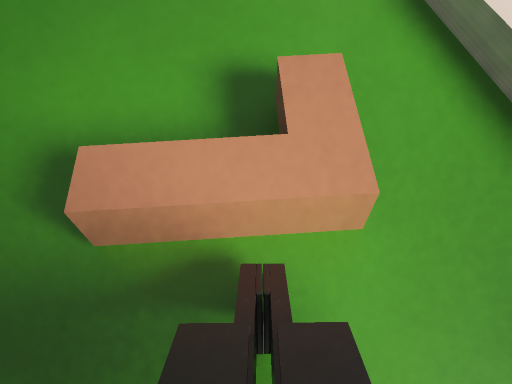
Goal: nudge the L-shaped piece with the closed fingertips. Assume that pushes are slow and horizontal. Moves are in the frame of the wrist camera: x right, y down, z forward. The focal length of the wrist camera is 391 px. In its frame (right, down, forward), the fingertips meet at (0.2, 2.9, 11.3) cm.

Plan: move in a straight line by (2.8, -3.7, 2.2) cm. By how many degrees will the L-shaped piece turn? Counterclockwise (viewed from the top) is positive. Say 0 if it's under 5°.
24
